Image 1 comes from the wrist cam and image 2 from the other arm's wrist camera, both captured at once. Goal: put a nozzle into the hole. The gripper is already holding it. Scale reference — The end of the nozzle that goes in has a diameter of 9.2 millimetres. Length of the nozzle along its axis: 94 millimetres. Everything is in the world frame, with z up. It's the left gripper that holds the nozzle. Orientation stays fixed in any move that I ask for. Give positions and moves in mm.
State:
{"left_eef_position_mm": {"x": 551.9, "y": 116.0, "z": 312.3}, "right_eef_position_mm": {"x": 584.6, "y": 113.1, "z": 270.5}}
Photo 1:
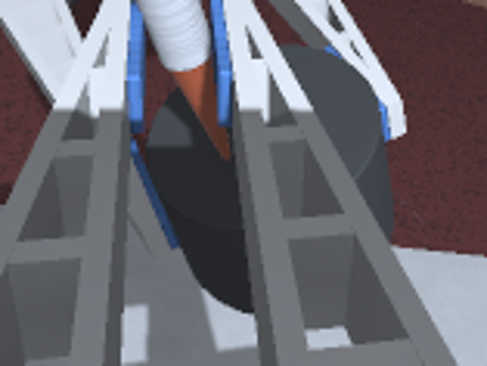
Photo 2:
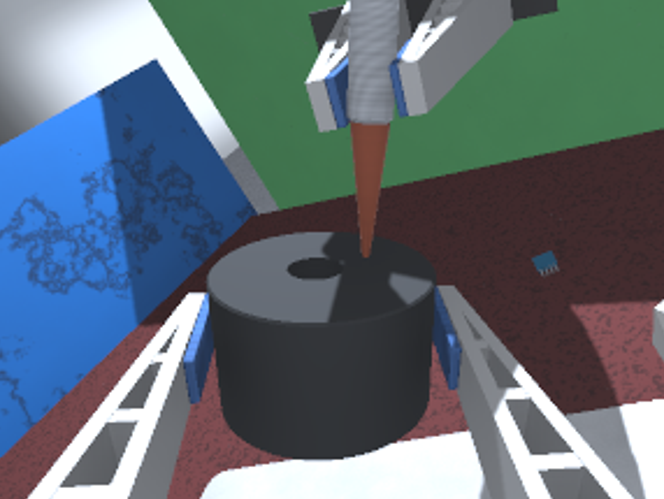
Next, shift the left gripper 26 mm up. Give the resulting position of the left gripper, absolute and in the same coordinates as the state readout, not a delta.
{"x": 551.9, "y": 116.0, "z": 338.3}
